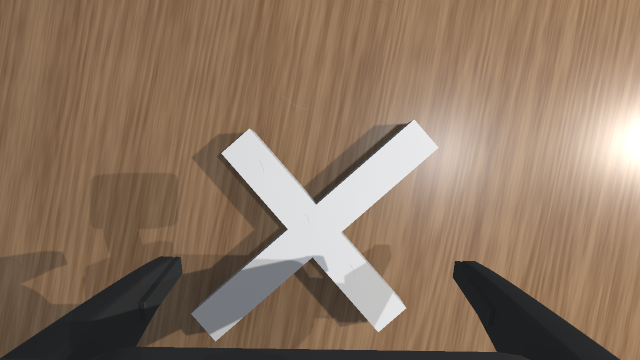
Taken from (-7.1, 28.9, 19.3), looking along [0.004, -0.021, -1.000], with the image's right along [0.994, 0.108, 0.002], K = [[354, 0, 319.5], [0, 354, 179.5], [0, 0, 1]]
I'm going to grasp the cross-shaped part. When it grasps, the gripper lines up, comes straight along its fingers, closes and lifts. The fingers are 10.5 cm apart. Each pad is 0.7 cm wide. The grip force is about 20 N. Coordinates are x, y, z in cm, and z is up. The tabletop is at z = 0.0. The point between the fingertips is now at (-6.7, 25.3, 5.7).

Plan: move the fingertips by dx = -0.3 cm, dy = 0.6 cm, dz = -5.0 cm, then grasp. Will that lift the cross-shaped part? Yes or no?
Yes

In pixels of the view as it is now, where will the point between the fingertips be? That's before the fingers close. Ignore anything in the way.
(314, 230)

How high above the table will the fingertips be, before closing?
0.7 cm
